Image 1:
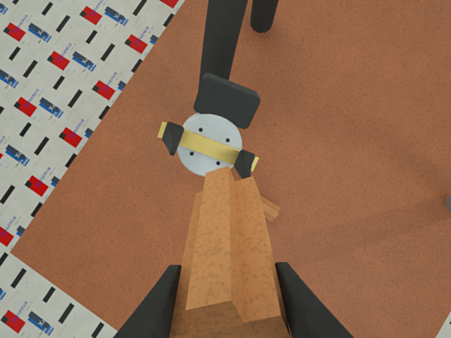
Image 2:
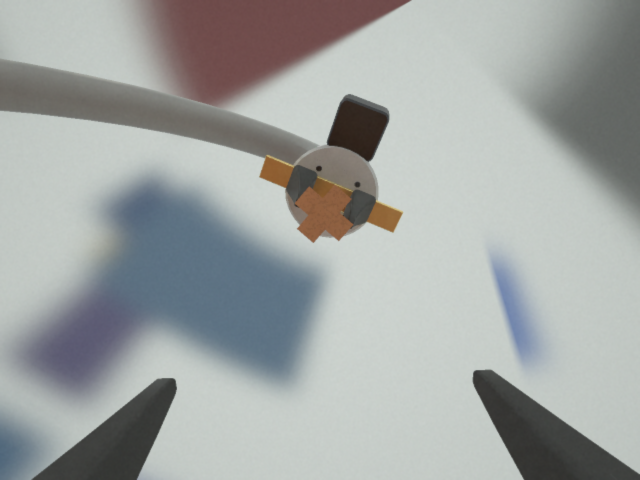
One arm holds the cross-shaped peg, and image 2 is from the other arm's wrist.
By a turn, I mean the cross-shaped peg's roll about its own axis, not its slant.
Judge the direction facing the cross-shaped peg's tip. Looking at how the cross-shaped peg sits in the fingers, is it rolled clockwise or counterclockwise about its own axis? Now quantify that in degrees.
Clockwise, 18°
